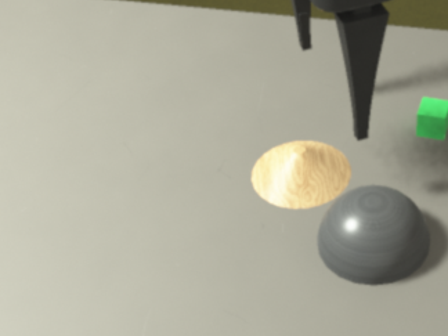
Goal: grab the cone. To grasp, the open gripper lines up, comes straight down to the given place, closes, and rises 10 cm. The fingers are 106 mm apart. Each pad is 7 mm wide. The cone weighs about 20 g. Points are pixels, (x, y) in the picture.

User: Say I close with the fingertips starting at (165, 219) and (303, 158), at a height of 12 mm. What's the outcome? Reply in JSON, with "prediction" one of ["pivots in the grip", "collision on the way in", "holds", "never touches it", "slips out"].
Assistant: {"prediction": "collision on the way in"}
